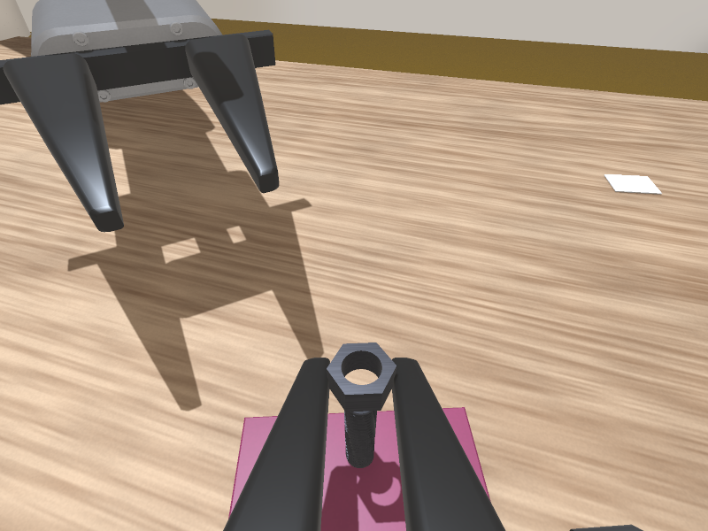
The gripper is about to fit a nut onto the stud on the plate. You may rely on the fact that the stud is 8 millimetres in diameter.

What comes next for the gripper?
Shift the nut 1 mm away from the viewer. Then slide it straight on.
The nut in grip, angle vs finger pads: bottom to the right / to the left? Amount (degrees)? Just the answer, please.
0°
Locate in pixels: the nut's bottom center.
[361, 385]
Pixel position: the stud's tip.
[360, 399]
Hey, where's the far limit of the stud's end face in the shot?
[361, 385]
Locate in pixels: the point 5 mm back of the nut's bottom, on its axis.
[361, 372]
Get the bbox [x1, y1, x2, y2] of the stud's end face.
[344, 385, 377, 414]
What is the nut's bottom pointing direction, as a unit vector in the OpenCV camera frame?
[0.00, 0.75, 0.66]
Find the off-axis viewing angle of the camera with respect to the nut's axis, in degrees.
33°
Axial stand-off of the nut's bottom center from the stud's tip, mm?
7 mm
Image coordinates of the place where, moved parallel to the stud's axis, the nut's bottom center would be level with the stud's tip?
[361, 401]
